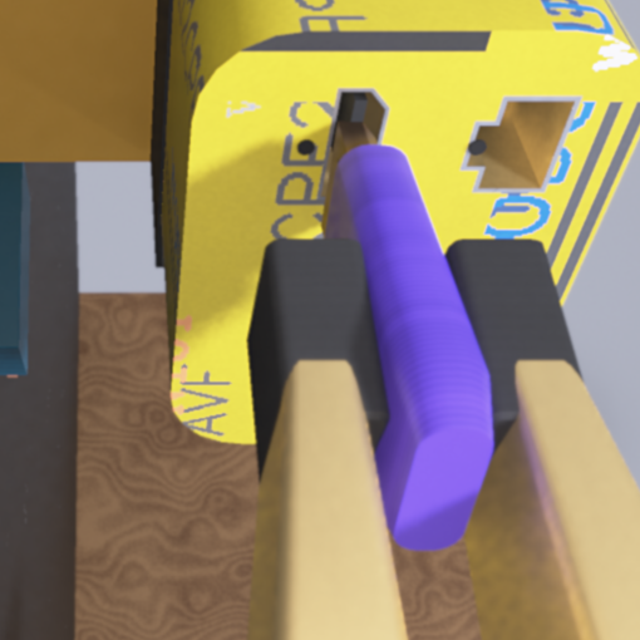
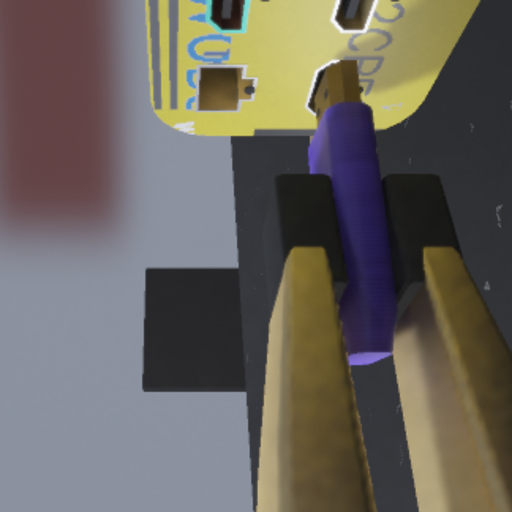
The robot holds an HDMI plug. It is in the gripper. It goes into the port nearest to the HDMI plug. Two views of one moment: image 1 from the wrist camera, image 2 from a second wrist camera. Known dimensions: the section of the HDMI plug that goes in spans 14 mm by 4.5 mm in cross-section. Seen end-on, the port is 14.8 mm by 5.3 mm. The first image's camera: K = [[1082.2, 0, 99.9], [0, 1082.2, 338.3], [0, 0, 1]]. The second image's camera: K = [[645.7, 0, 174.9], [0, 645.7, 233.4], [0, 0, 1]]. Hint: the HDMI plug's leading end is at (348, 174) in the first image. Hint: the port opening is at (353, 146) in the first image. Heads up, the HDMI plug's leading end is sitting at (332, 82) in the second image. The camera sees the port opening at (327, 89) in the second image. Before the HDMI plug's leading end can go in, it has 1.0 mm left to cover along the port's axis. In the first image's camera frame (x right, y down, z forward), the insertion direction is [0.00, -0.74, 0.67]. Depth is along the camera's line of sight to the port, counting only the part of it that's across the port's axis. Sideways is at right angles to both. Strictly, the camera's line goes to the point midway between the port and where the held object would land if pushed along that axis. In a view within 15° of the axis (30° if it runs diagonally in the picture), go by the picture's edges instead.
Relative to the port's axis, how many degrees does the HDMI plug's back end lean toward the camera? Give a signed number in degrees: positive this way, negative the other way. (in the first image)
7
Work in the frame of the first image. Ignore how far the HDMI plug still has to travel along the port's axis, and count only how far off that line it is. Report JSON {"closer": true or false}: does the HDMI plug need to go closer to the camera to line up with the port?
{"closer": true}
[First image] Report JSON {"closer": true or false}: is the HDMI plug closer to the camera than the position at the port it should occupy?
{"closer": false}
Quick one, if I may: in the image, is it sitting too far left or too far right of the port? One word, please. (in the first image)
left
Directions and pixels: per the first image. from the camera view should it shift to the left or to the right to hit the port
to the right
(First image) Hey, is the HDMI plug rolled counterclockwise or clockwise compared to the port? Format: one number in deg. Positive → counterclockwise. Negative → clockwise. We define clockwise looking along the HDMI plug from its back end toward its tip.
0
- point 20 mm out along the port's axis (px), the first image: (385, 270)
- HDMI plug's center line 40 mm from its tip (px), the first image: (421, 424)
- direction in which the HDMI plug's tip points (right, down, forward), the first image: [0.01, -0.66, 0.75]
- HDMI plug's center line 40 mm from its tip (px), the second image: (356, 308)
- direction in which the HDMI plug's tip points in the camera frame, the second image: [-0.01, -0.95, 0.32]
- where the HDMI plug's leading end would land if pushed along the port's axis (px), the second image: (332, 77)
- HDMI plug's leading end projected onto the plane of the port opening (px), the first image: (346, 169)
